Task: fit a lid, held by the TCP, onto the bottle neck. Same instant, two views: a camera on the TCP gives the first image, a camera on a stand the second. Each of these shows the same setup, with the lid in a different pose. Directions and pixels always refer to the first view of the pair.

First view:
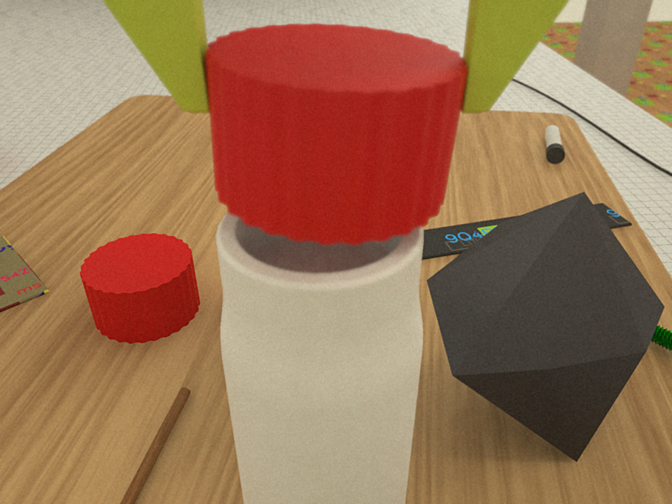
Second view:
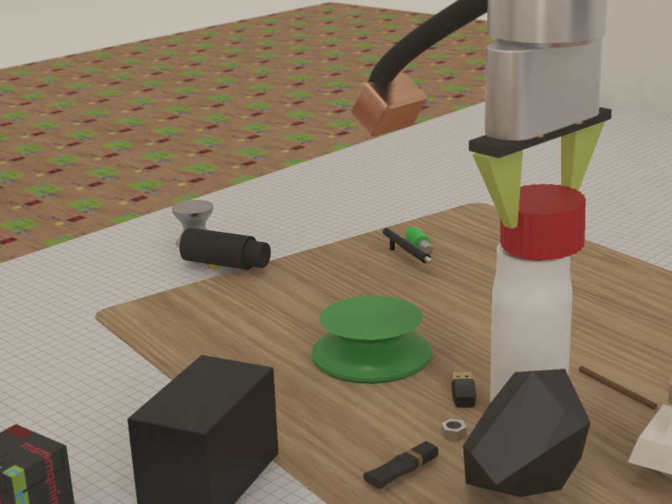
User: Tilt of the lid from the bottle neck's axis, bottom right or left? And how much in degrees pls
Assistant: Left, 3°
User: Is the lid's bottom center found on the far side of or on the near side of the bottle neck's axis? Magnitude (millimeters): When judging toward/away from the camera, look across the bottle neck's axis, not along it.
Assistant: Far side, 7.2 mm
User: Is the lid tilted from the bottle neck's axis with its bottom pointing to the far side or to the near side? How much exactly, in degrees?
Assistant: 0°
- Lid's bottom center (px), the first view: (330, 184)
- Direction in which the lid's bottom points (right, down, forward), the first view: [-0.06, 0.84, 0.55]

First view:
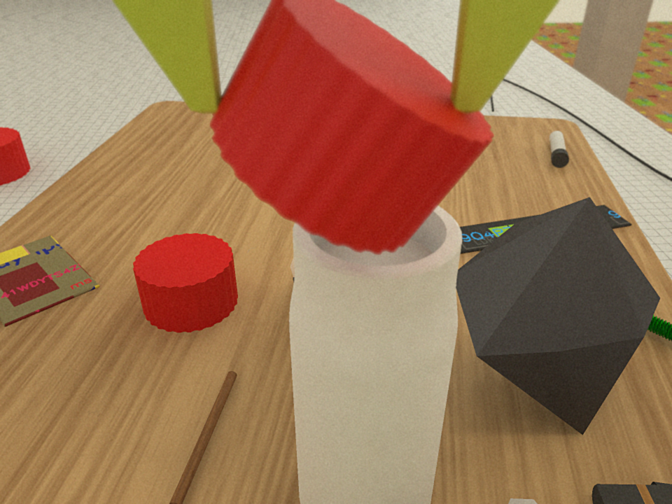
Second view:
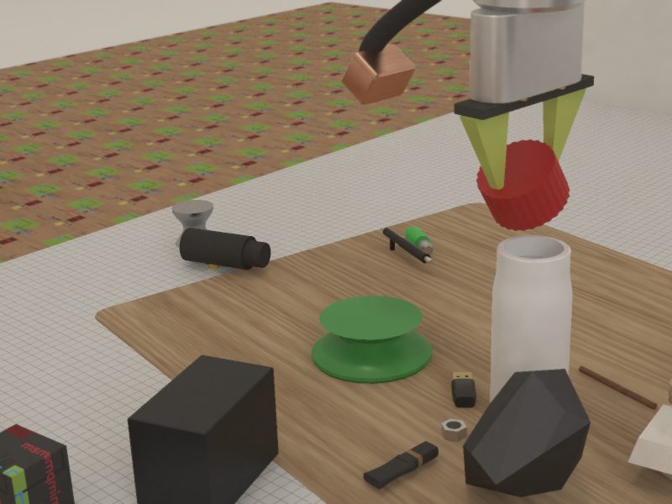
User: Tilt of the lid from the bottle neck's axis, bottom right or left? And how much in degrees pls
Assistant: Left, 32°
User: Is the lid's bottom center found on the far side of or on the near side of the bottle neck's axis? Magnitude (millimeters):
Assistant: Near side, 14.1 mm
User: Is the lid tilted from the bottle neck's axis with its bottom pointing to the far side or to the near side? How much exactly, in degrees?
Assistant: Far side, 1°
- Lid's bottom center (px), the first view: (316, 172)
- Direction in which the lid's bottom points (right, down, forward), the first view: [-0.53, 0.69, 0.49]

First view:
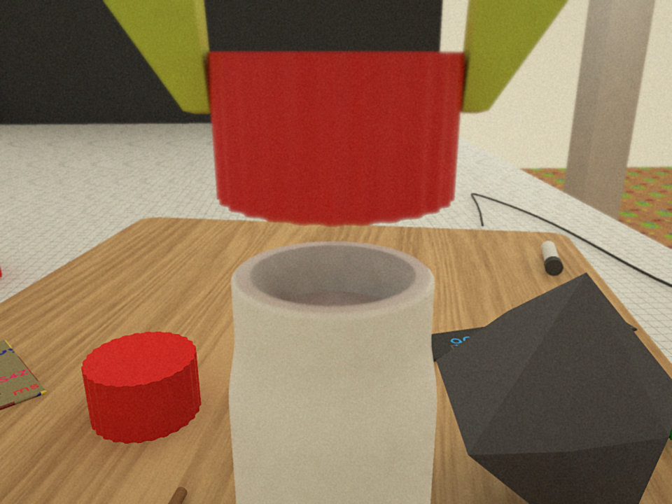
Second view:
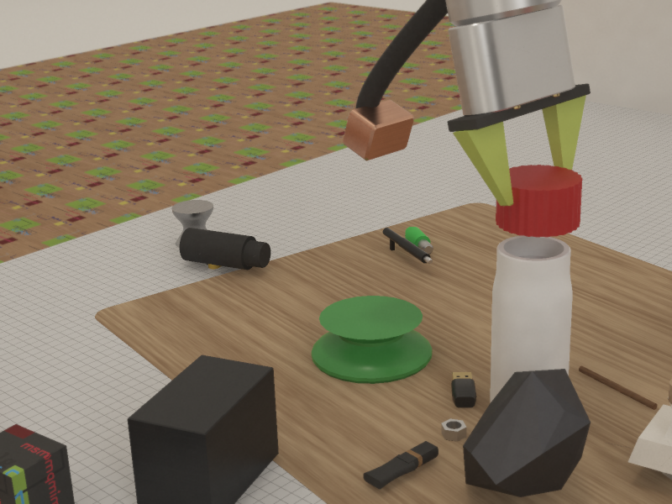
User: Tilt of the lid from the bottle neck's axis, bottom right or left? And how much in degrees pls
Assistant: 0°
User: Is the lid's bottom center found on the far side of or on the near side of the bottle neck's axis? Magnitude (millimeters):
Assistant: Far side, 2.5 mm
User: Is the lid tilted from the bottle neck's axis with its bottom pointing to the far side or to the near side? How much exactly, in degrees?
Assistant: 0°
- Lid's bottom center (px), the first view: (335, 192)
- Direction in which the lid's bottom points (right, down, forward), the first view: [0.00, 0.94, 0.33]

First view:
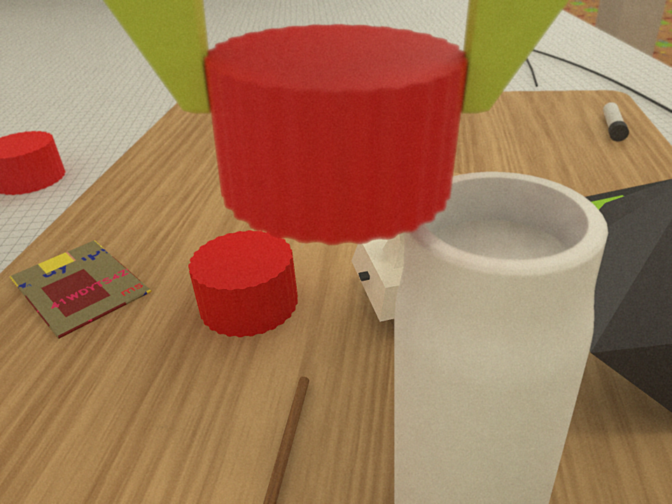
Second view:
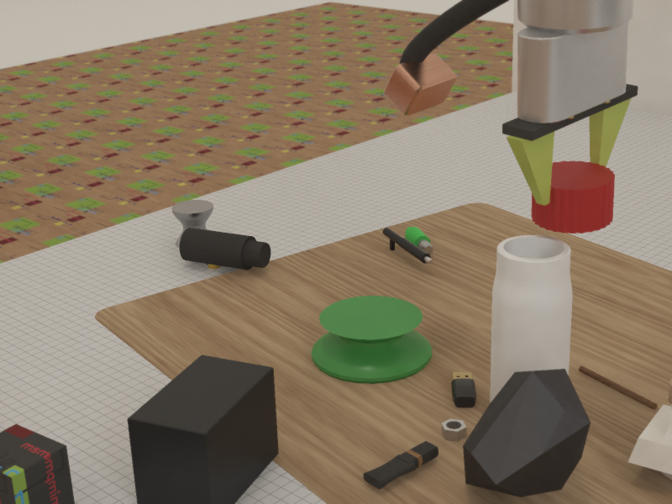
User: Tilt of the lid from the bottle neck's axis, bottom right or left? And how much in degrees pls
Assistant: Left, 3°
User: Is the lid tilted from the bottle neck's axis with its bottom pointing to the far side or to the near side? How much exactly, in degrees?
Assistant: Near side, 1°
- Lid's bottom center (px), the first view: (336, 184)
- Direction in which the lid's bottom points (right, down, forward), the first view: [0.00, 0.84, 0.55]

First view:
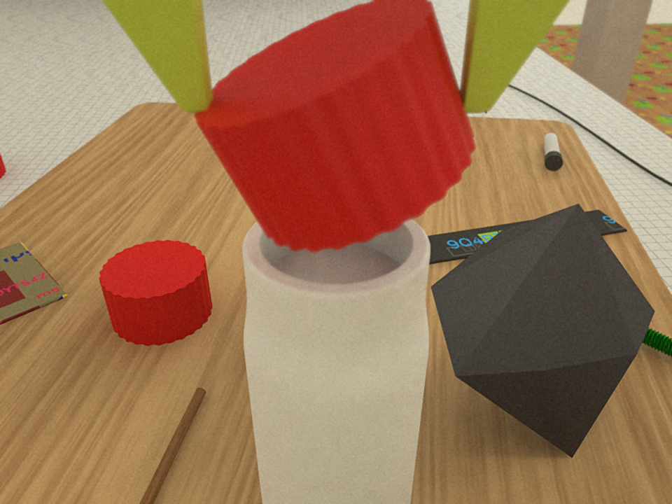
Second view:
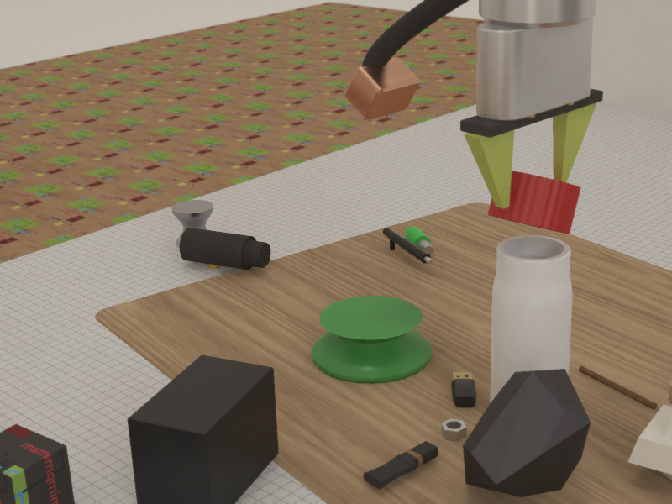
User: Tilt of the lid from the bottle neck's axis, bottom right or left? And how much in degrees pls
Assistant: Right, 24°
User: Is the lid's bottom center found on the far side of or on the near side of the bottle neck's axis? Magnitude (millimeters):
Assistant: Near side, 0.1 mm
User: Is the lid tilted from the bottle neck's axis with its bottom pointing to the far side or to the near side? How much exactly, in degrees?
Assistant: Far side, 4°
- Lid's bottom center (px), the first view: (363, 176)
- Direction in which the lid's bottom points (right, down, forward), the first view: [0.40, 0.74, 0.54]
